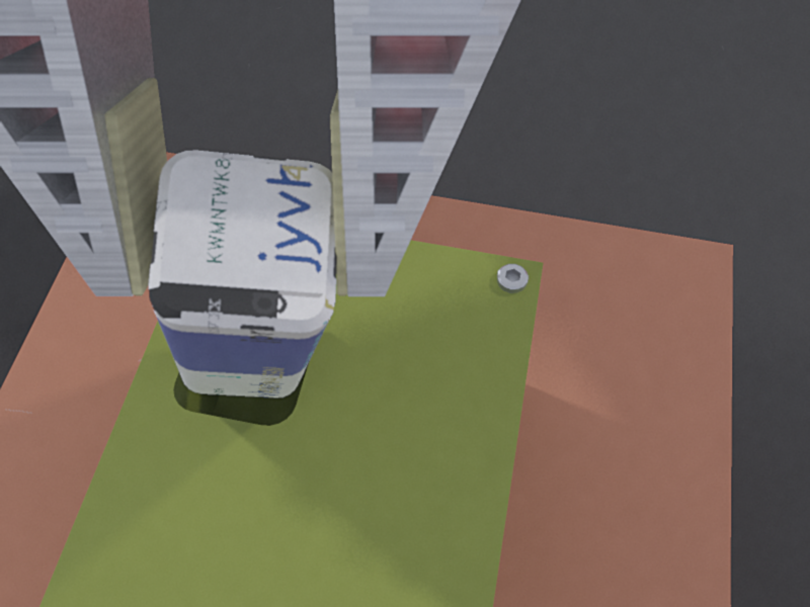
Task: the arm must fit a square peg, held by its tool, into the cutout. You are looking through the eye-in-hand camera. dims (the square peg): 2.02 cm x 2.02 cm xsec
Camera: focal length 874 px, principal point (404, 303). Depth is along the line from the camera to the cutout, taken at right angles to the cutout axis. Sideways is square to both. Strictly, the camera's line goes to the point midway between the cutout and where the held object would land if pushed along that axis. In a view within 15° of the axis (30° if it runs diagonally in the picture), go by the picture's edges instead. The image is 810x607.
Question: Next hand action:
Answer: Swing the square peg's back end 3° left and 21° away from the camera, pivoting on its bottom. Twist it 12° clockwise, as seen from its back end. Shift the square peg 0.9 mm left. Then push it straight in.
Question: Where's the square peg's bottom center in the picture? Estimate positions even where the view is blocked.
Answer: (243, 339)
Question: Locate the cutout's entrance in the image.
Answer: (245, 363)
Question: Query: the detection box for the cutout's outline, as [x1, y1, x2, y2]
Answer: [165, 301, 321, 430]
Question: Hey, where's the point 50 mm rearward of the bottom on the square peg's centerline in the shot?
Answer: (246, 263)
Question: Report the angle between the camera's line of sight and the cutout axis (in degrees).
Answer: 30°
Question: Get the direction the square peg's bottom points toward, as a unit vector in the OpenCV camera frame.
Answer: [-0.18, 0.23, 0.96]
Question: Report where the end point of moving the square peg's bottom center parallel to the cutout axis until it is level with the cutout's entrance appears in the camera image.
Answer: (249, 359)
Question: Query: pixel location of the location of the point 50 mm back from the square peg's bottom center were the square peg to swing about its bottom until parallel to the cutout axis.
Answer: (185, 147)
